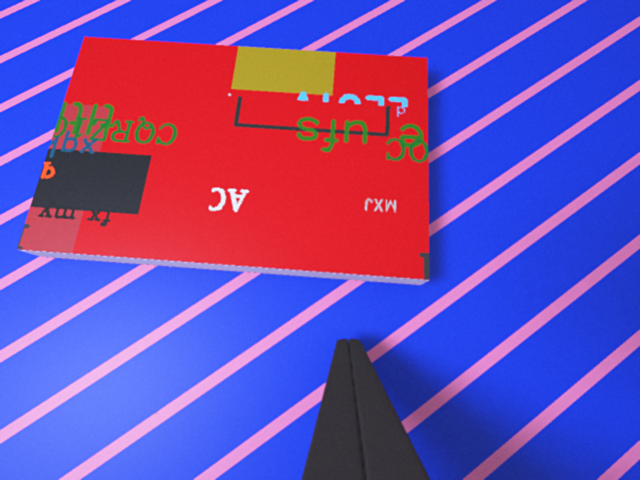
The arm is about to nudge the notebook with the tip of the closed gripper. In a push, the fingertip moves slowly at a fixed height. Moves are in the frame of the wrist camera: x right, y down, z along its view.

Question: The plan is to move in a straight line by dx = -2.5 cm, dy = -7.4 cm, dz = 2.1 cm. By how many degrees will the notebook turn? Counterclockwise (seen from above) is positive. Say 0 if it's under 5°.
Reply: 16

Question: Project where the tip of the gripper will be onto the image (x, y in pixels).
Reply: [284, 152]

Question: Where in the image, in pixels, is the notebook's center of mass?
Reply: [242, 153]

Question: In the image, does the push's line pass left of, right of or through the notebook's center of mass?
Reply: Right of it
